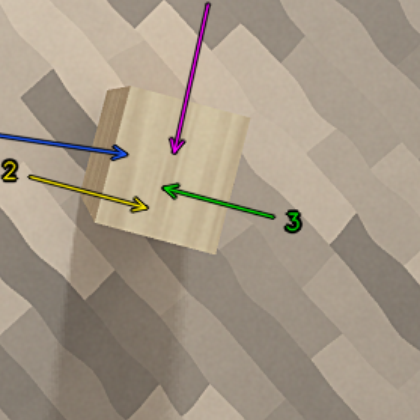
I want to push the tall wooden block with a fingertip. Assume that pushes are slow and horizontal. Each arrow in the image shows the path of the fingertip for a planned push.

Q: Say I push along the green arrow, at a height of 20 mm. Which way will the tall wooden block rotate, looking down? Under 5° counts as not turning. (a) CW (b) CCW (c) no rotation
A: a
